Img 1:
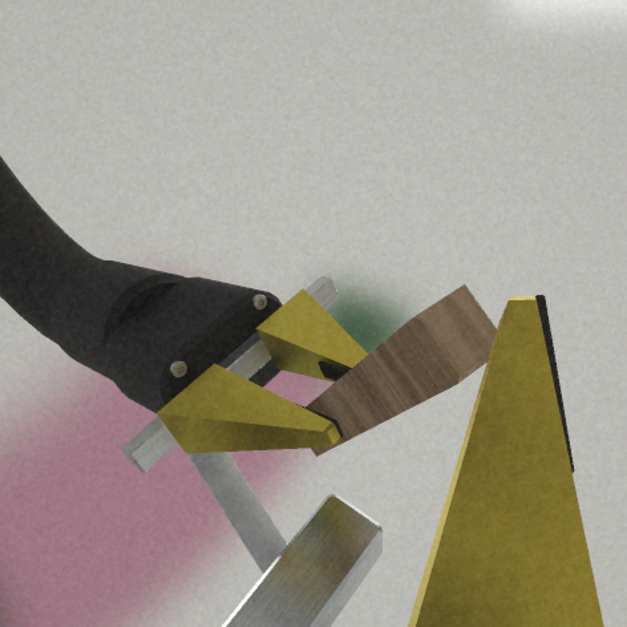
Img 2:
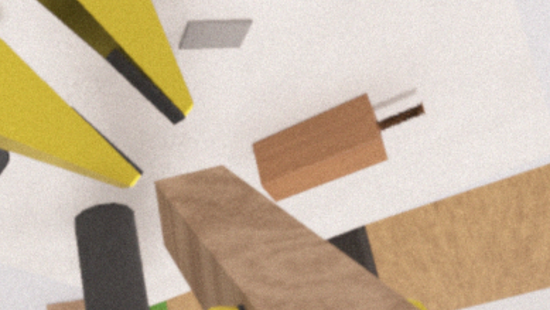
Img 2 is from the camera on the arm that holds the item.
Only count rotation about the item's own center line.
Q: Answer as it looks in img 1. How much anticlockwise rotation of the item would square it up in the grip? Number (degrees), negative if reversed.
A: 10.6

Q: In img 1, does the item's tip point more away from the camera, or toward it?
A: toward

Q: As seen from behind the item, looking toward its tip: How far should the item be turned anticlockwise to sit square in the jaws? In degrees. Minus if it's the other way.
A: -10.6

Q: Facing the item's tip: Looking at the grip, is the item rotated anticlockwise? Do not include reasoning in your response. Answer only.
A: no
